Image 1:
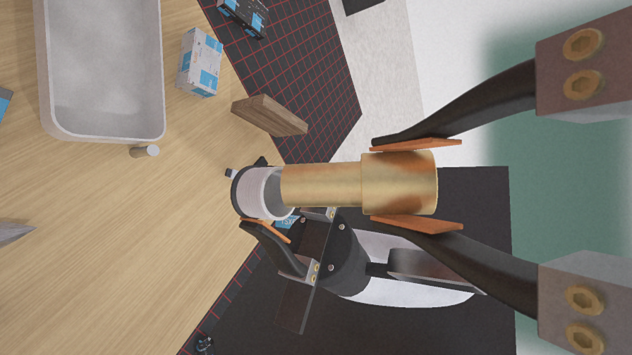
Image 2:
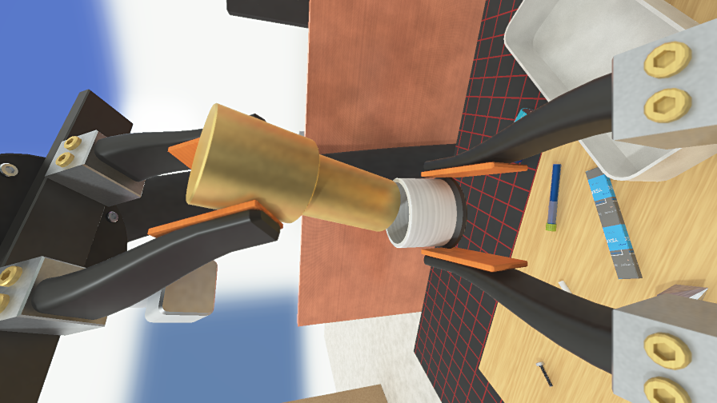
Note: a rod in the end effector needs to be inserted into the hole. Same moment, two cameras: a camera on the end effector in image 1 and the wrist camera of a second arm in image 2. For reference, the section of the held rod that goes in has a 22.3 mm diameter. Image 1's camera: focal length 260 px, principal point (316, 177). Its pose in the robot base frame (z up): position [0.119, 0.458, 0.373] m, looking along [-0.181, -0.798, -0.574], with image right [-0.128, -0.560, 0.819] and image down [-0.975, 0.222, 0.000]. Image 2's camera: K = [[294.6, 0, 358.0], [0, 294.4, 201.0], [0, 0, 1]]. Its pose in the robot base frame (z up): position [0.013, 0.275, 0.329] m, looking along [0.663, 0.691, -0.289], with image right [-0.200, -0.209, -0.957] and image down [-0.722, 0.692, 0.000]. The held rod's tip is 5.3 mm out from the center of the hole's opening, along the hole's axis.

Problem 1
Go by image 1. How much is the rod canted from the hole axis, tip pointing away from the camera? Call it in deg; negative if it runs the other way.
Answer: -23
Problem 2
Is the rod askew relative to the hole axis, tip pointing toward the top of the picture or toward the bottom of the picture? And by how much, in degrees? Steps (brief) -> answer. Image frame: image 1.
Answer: Tip at (288, 185)
50 mm back along its center line: (387, 183)
If it were straight, that would be at (379, 186)
The difference has a component of 4.9 px toward the top of the picture
At about 2.26 px/mm, that's 4.9 / 2.26 = 2.2 mm
Its back end leans asin(2.2 / 50) = 3° that way, so its tip points toward the bottom of the picture
=> down, 3°
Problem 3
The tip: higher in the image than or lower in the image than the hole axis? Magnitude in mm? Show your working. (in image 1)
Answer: Tip at (288, 185), hole at (281, 193)
Gap along the axis ≈ 5.3 mm
Pushed straight in, it lands at (280, 185)
Its miss has a component of 7.5 px toward the top of the picture
Scale that way ≈ 1.88 px/mm
Offset = 7.5 / 1.88 = 4.0 mm
=> higher, 4.0 mm
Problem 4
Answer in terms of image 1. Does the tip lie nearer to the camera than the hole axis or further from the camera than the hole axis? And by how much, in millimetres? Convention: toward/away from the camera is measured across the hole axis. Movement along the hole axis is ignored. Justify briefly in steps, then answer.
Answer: Image 1: tip at (288, 185), hole at (281, 193)
Image 2: tip at (381, 205), hole at (395, 212)
Let g be the gap along the axis, d the offset away from image 1's camera, and s the offset downward in image 1
s ≈ -4.0 mm
In image 1 it looks 3.3 mm out along the axis: 0.72 g + 0.69 d + 0.01 s = 3.3
In image 2 it looks 5.8 mm out along the axis: 0.92 g - 0.35 d - 0.17 s = 5.8
Solving: g = 5.3 mm, d = -0.7 mm
=> nearer, 0.7 mm
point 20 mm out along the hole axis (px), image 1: (311, 194)
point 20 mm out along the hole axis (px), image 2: (348, 213)
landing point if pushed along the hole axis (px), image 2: (393, 205)
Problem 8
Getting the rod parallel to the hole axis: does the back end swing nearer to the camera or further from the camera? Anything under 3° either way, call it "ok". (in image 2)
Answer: further
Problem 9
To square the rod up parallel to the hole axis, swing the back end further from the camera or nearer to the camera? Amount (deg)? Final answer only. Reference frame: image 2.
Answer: further, 20°
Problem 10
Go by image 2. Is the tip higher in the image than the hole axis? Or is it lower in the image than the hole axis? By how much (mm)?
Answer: higher, 3.3 mm
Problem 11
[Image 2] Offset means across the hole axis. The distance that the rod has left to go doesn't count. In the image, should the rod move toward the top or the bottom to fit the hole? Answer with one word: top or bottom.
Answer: bottom
